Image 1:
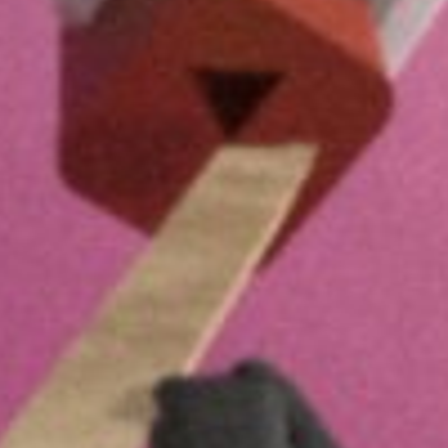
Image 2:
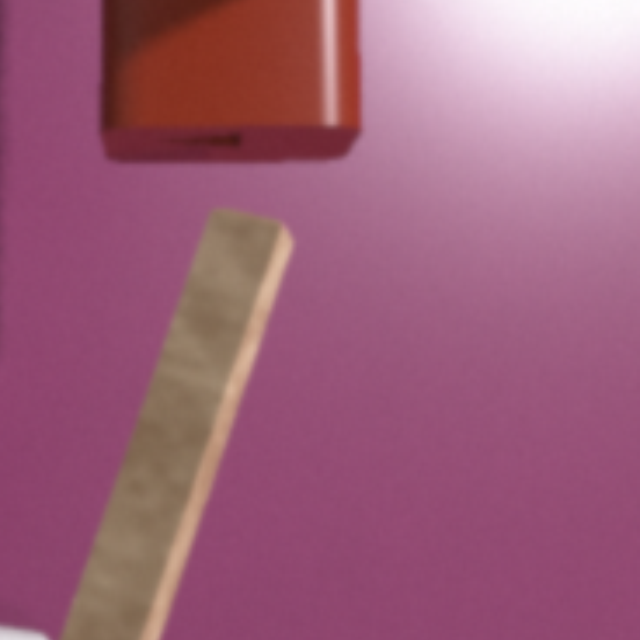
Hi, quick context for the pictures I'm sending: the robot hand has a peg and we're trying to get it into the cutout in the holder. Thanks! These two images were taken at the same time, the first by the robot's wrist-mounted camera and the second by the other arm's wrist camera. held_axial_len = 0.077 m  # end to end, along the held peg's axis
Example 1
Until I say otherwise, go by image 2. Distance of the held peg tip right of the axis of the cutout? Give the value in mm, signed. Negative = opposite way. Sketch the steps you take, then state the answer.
Leading end at (264, 220), cutout at (212, 140)
Gap along the axis ≈ 6.2 mm
Pushed straight in, it lands at (263, 142)
Its miss has a component of 50.7 px right
Scale that way ≈ 12.64 px/mm
Offset = 50.7 / 12.64 = 4.0 mm
Answer: +4.0

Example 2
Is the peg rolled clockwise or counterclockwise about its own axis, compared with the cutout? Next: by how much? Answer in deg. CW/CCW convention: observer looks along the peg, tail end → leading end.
counterclockwise, 11°

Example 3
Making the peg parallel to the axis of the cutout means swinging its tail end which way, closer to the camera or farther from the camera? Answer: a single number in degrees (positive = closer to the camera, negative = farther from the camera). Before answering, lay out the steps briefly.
If it were straight, the peg would be seen about 84° from end-on
It's seen about 83° from end-on
Its tail end leans 84 - 83 = 1° closer to the camera, so its leading end points farther from the camera
Answer: -1

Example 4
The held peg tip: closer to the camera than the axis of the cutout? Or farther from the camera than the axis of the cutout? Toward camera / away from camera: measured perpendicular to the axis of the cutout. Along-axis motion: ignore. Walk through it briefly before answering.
Image 2: leading end at (264, 220), cutout at (212, 140)
Image 1: leading end at (273, 172), cutout at (234, 95)
Let g be the gap along the axis, d the offset away from image 2's camera, and s the offset to the right in image 2
s ≈ 4.0 mm
In image 2 it looks 6.3 mm out along the axis: 0.99 g + 0.13 d = 6.3
In image 1 it looks 2.2 mm across the axis (right is positive): -0.65 d + 0.76 s = 2.2
Solving: g = 6.2 mm, d = 1.3 mm
Answer: farther

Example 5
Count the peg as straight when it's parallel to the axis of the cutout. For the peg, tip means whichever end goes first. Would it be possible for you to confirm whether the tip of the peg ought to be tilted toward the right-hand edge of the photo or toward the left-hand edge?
It ought to be tilted toward the left-hand edge.

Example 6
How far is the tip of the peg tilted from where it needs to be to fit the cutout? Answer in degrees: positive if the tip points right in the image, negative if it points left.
+20°
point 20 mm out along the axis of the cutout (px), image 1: (251, 231)
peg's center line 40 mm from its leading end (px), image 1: (141, 374)
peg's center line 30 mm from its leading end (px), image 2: (133, 600)
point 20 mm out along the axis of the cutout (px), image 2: (213, 401)
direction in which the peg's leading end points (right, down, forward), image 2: [0.32, -0.91, 0.27]
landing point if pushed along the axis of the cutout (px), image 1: (267, 132)

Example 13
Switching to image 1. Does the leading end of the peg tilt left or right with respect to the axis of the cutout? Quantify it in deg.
right, 14°

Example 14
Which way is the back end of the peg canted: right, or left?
It's canted left.
